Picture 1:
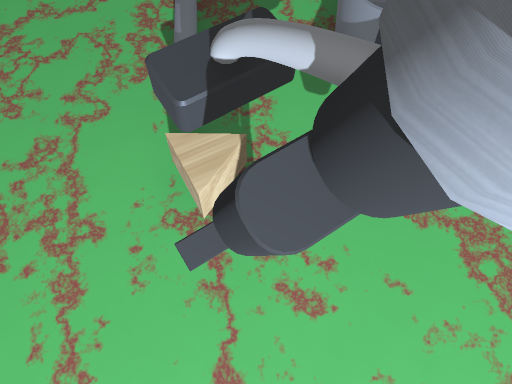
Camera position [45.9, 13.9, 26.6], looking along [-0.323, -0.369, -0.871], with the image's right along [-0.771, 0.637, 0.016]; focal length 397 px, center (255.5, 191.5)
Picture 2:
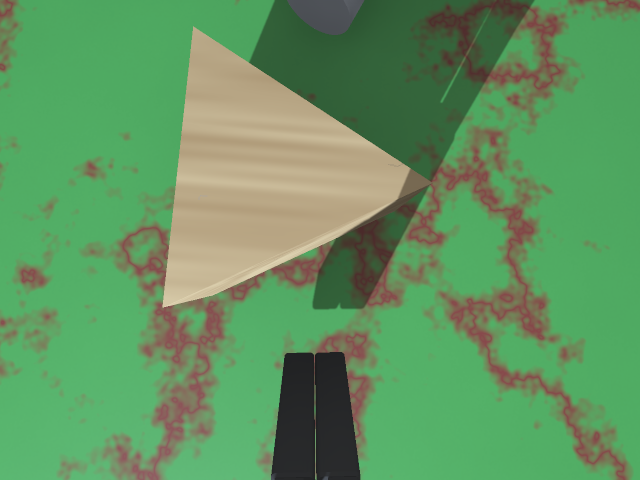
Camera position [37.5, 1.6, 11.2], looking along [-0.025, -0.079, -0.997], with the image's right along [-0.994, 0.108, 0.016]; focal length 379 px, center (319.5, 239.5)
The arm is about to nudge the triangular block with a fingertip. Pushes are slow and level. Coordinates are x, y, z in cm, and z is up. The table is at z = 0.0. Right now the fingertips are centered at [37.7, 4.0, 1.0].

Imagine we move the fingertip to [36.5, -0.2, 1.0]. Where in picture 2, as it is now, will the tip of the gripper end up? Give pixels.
[343, 200]

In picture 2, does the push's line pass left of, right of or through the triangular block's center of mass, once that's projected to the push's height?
Right of it

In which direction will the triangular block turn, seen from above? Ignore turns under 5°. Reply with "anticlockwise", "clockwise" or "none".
anticlockwise
